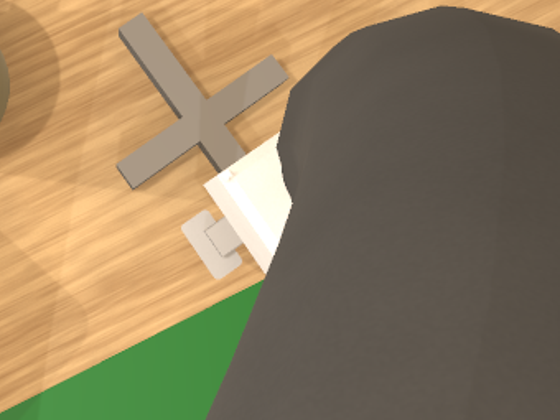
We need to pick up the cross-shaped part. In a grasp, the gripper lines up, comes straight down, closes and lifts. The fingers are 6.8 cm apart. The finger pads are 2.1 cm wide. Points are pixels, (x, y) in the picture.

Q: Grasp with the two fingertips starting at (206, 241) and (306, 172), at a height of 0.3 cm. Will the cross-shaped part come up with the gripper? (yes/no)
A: yes
